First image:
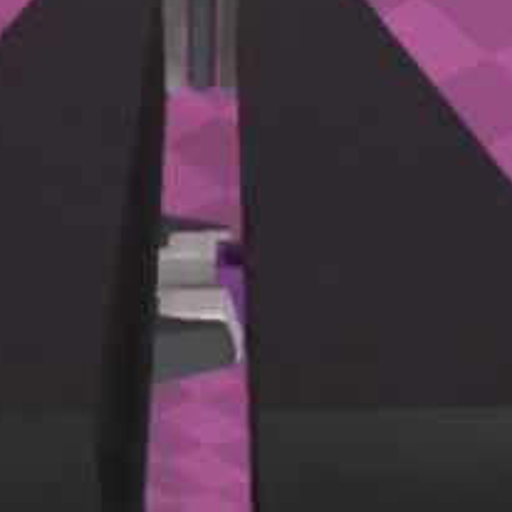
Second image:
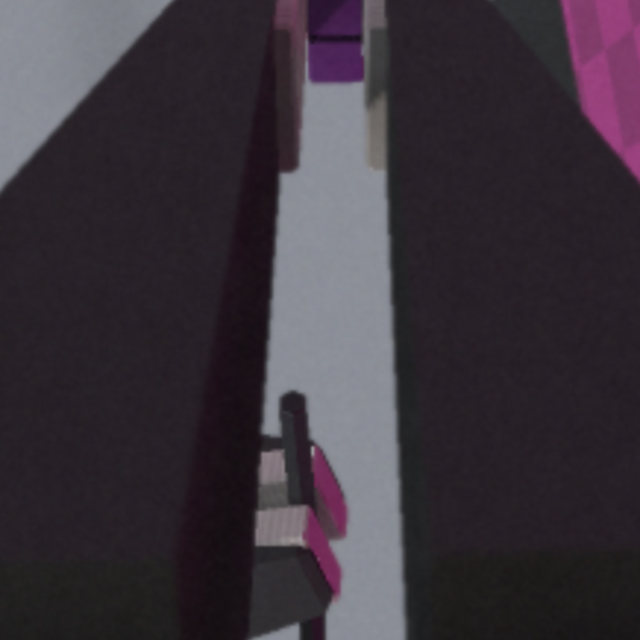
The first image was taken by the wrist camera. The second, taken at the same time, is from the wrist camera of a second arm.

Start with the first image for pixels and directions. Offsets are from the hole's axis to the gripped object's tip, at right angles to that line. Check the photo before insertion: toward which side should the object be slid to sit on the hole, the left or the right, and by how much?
The right, 5.8 mm
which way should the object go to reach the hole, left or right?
right
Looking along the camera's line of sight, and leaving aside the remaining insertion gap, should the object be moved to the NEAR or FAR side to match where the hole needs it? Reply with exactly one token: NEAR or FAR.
FAR
